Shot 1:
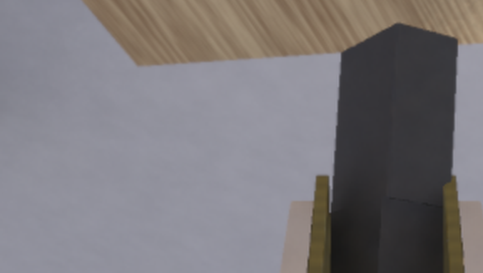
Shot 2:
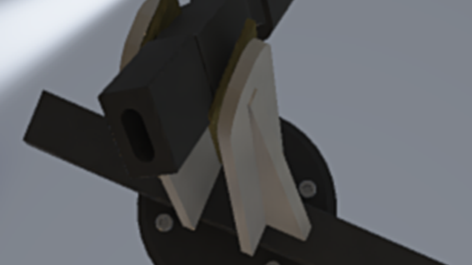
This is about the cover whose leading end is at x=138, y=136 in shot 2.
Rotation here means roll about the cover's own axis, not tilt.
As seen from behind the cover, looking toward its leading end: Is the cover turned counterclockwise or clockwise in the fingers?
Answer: Clockwise
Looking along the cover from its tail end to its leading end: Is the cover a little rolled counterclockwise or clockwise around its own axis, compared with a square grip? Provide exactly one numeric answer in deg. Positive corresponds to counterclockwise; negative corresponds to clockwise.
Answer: -31
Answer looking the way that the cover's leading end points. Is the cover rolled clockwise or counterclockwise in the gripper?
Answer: Clockwise
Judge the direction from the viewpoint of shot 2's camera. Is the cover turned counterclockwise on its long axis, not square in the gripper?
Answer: Yes
